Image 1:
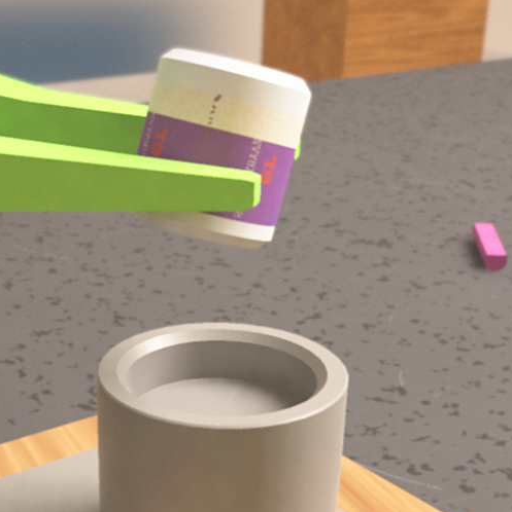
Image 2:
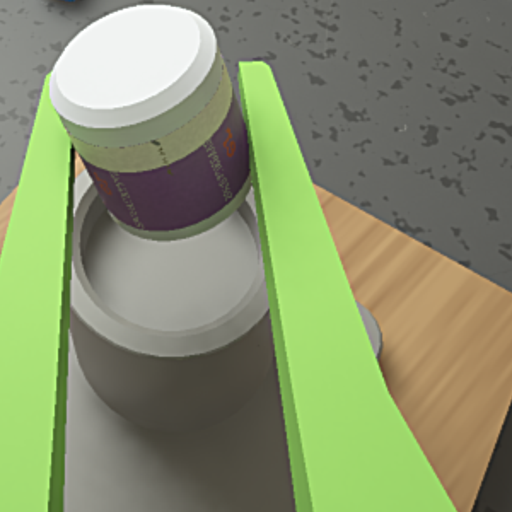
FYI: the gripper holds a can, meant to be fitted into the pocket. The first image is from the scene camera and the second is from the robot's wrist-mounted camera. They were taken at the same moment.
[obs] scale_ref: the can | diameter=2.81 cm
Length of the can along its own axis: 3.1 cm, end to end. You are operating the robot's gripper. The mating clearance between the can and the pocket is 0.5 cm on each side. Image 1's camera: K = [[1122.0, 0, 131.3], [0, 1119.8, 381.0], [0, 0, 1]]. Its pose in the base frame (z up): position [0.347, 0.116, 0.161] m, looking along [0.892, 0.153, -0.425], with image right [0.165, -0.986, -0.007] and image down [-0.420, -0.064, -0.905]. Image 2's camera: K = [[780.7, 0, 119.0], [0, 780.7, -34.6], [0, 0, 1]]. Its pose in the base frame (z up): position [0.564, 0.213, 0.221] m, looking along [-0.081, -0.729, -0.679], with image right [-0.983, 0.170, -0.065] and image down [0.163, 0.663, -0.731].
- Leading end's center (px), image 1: (195, 231)
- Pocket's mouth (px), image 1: (221, 369)
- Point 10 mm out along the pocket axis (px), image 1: (222, 322)
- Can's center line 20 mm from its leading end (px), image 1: (222, 124)
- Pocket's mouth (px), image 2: (169, 234)
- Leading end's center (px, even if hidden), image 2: (181, 180)
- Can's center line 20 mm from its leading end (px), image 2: (147, 101)
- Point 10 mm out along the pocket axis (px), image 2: (168, 209)
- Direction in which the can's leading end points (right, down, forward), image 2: [0.32, 0.80, 0.51]
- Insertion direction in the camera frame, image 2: [0.06, 0.73, 0.68]
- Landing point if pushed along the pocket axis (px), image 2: (183, 257)
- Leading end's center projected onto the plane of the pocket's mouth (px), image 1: (192, 370)
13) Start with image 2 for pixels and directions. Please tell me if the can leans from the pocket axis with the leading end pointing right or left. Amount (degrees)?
15.5° right
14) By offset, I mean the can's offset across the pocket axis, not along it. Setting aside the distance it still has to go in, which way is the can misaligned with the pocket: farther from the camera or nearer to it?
Nearer
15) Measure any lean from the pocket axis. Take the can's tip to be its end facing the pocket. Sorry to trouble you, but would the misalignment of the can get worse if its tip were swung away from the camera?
No
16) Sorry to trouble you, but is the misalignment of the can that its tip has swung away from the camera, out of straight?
No
